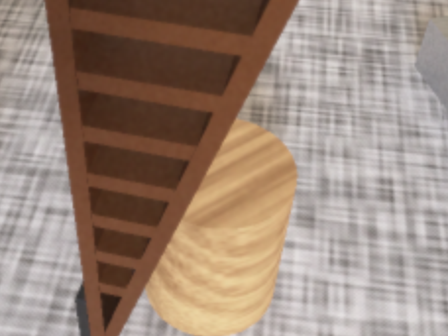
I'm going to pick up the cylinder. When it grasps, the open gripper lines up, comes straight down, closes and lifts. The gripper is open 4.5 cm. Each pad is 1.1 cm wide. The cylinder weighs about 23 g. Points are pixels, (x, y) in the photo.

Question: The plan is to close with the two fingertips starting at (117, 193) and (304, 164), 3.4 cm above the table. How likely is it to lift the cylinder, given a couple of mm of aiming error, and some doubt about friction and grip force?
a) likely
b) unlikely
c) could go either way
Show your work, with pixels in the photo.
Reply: Way in: clear.
The fingers overlap it by 0.9 cm from their tips.
Width at the pads: 3.3 cm
Once gripped, the pads press on it head-on.
Weight: about 23 g
Center of mass: (214, 230), 0.5 cm horizontally from the middle of where it's gripped
The pads can hold that.
Answer: a
